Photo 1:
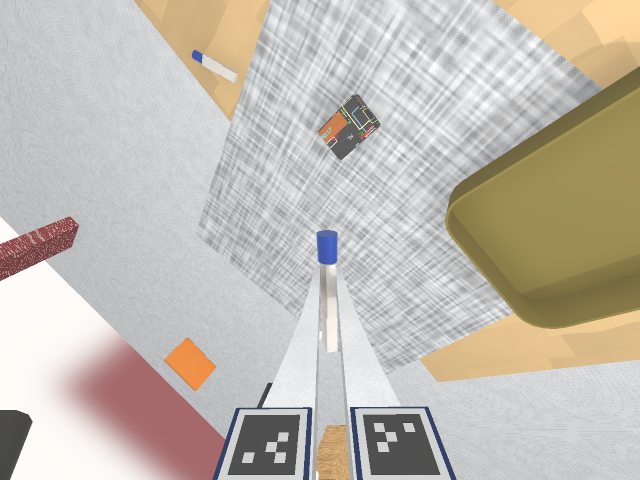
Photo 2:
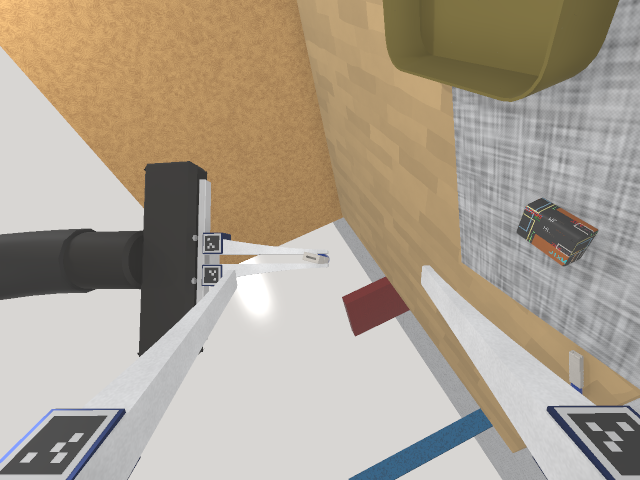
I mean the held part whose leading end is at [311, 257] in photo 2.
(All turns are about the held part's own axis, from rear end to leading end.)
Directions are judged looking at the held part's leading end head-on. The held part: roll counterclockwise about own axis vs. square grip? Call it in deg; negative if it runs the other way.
-15
